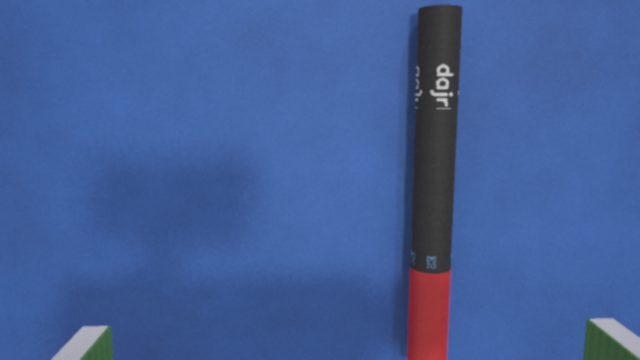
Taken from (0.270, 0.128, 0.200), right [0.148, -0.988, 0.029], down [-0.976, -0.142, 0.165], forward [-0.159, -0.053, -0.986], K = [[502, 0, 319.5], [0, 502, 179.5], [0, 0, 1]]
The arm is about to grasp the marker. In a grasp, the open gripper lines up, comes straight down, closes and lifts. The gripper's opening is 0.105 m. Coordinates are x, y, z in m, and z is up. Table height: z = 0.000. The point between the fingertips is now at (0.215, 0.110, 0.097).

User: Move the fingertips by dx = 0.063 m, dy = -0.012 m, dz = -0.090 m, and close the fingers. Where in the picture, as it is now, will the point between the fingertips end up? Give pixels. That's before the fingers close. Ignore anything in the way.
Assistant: (388, 84)

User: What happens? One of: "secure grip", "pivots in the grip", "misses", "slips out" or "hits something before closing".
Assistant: secure grip
